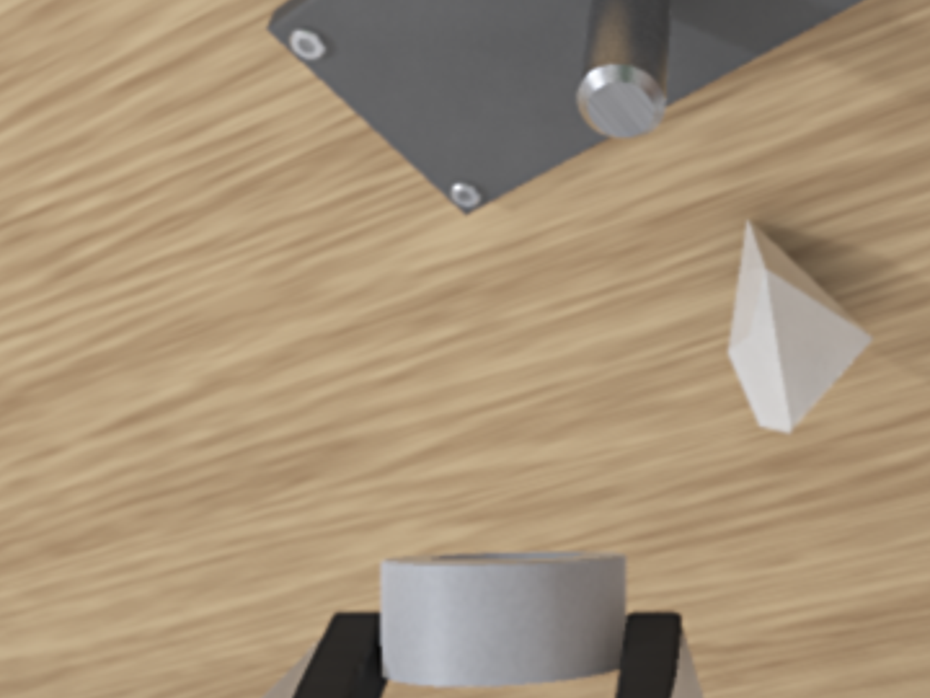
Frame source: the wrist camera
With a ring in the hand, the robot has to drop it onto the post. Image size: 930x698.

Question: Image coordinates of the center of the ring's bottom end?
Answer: (506, 556)

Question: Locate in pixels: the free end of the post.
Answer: (620, 110)

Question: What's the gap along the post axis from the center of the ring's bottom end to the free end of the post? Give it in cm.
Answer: 8.21 cm

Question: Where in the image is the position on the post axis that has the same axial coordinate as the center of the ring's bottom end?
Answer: (576, 571)

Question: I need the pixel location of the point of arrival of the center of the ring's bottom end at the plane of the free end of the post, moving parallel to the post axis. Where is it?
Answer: (571, 91)

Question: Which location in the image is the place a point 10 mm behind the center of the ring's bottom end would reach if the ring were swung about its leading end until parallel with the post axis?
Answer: (495, 639)

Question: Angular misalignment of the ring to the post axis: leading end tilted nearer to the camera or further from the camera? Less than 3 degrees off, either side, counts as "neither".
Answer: nearer

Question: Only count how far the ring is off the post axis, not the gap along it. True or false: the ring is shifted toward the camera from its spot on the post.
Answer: True

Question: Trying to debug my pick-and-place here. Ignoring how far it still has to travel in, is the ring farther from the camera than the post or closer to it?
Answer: Closer

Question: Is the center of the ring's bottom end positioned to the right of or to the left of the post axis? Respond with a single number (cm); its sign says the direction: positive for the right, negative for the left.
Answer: -0.77

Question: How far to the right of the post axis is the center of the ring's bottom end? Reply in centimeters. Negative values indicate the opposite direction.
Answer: -0.77

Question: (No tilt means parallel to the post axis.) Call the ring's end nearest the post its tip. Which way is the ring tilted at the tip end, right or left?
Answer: Left

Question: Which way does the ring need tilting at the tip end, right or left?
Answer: Right
